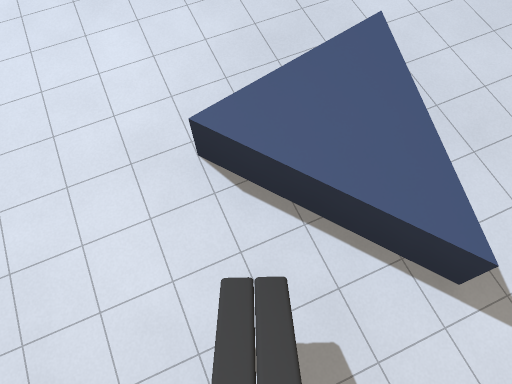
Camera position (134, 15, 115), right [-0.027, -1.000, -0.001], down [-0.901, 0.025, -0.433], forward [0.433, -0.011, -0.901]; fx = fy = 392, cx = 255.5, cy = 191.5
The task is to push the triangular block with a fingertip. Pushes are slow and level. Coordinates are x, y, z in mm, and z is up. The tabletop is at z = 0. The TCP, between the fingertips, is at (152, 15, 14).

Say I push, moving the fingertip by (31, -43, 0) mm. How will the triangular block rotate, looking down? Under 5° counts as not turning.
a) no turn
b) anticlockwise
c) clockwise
b
